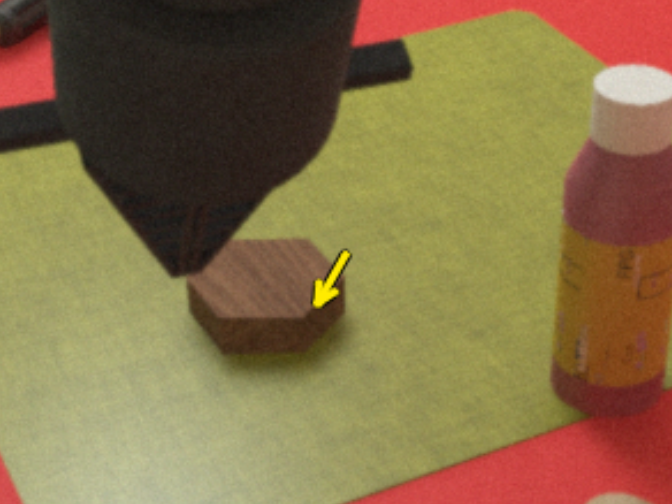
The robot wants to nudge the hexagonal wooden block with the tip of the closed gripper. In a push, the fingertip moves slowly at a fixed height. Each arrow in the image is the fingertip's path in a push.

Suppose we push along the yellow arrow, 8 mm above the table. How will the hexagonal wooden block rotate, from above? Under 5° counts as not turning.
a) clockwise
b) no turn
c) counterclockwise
a

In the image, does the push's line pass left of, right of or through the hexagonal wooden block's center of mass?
Right of it

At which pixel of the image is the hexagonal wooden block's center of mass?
(266, 294)

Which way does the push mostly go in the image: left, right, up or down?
down

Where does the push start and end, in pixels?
From (345, 254) to (317, 303)
